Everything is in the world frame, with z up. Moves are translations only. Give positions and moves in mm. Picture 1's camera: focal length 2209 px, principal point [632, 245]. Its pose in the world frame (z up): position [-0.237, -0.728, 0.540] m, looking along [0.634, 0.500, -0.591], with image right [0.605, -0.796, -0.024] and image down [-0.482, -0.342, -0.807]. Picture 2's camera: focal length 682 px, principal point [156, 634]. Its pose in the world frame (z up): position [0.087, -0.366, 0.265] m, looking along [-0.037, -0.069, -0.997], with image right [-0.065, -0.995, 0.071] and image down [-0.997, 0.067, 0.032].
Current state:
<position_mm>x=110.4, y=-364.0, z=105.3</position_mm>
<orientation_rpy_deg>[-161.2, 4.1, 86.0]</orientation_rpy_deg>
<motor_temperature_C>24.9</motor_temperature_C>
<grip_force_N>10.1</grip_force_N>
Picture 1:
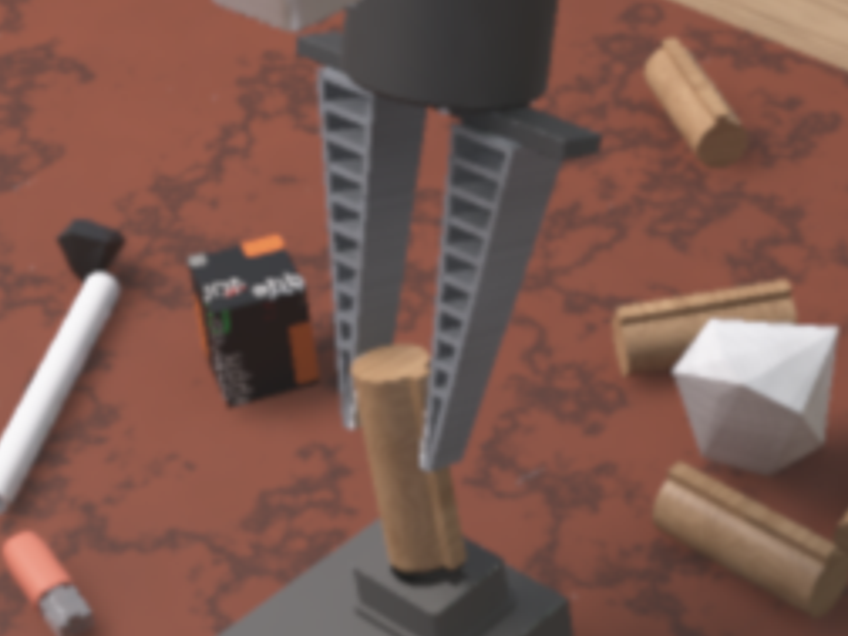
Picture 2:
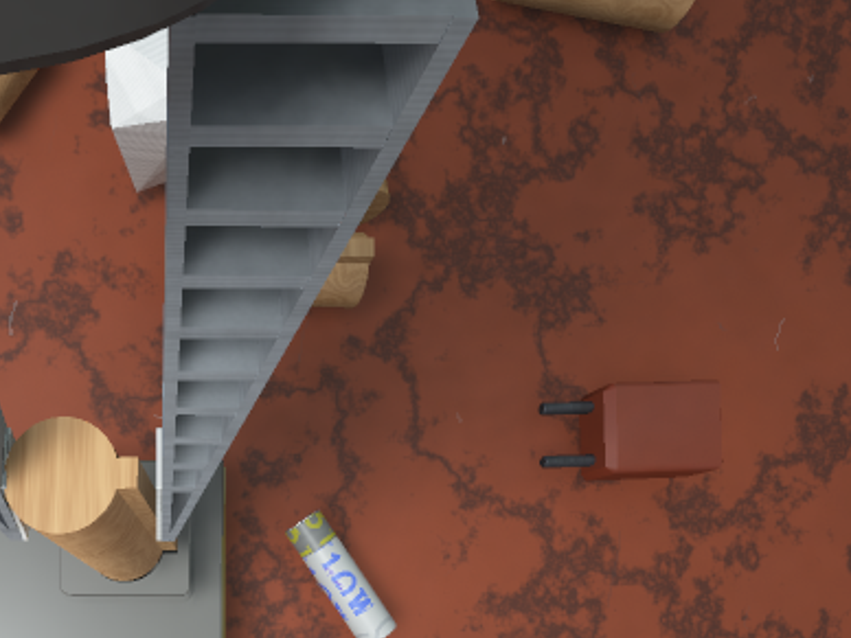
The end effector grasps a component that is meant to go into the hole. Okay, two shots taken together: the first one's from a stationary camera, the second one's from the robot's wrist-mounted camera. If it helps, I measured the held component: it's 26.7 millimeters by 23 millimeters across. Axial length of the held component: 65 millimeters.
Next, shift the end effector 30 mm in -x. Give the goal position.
x=80.4, y=-364.0, z=105.3

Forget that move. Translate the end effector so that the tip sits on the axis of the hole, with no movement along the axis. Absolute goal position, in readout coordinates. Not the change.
x=110.4, y=-364.0, z=105.3
